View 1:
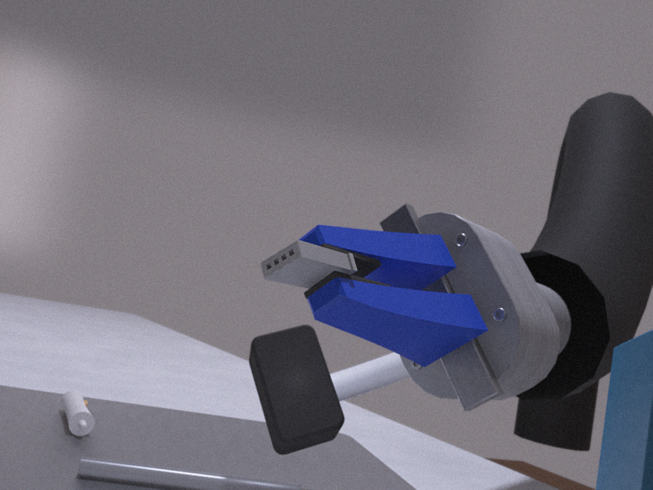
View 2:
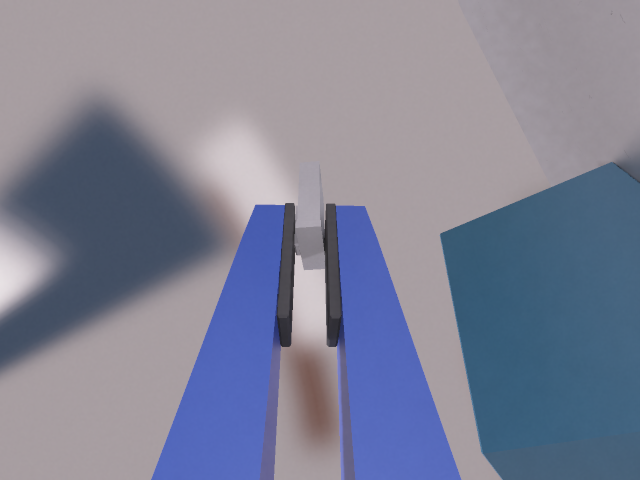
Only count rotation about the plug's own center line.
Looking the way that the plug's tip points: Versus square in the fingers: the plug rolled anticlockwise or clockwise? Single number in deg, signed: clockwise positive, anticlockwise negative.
-7
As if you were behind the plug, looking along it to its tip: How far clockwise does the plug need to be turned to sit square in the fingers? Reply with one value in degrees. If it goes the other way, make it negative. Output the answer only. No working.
7
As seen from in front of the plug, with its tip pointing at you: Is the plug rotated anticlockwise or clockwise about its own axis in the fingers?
Clockwise
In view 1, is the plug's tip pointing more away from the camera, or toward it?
Toward
